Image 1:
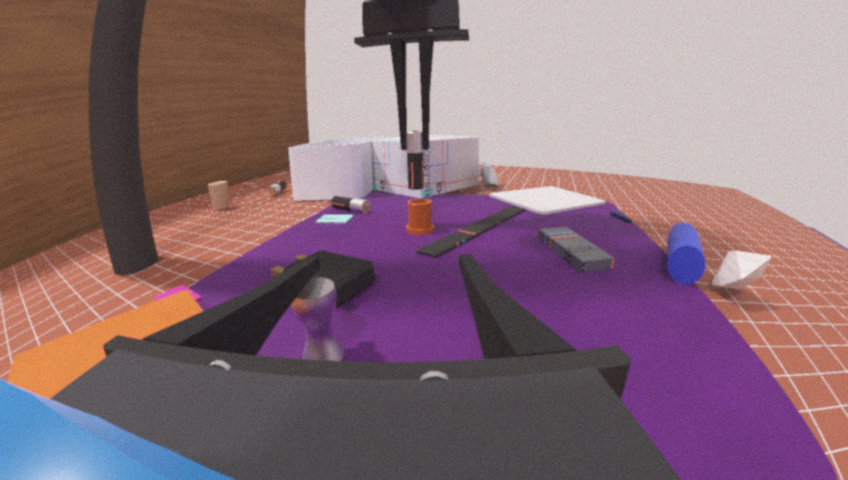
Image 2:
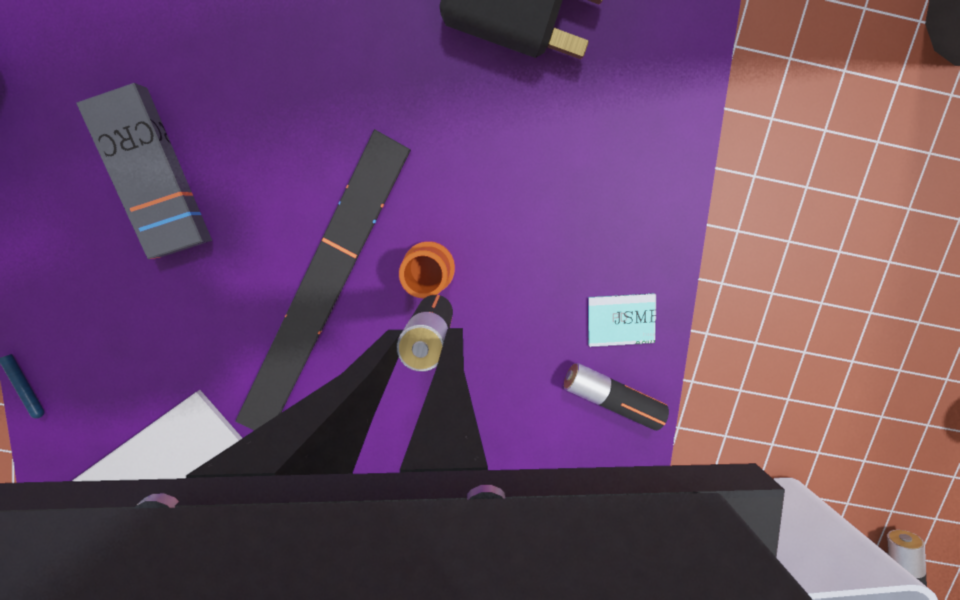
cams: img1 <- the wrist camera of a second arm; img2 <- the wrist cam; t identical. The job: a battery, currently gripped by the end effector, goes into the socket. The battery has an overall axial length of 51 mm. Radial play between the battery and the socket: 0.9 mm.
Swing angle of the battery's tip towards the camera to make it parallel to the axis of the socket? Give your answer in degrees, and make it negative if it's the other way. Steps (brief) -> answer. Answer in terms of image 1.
If it were straight, the battery would be seen about 79° from end-on
It's seen about 79° from end-on
Its back end leans 79 - 79 = 0°
=> 0
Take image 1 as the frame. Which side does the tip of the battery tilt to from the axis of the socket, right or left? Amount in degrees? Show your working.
Tip at (416, 188)
50 mm back along its center line: (414, 131)
If it were straight, that would be at (414, 131)
The difference has a component of 0.2 px right
At about 1.16 px/mm, that's 0.2 / 1.16 = 0.2 mm
Its back end leans asin(0.2 / 50) = 0° that way
=> 0 deg
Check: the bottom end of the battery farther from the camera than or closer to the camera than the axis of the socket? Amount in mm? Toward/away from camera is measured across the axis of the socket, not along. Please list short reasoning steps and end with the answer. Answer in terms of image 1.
Tip at (416, 188), socket at (419, 201)
Gap along the axis ≈ 8.3 mm
Pushed straight in, it lands at (416, 197)
Its miss has a component of 3.8 px farther from the camera
Scale that way ≈ 0.26 px/mm
Offset = 3.8 / 0.26 = 14.6 mm
=> 14.6 mm farther
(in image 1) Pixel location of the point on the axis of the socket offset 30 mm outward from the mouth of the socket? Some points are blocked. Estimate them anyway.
(418, 166)
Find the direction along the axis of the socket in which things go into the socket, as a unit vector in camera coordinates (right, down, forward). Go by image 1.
[0.02, 0.95, 0.32]
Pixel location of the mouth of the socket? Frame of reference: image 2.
(423, 274)
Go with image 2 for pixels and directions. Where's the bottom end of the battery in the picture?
(435, 311)
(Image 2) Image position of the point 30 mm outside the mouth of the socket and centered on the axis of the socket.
(413, 286)
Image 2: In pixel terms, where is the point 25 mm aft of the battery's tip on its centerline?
(429, 327)
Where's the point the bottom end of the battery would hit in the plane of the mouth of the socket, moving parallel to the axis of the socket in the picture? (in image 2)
(437, 307)
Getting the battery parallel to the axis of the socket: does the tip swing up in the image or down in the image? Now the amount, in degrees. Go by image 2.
0 deg
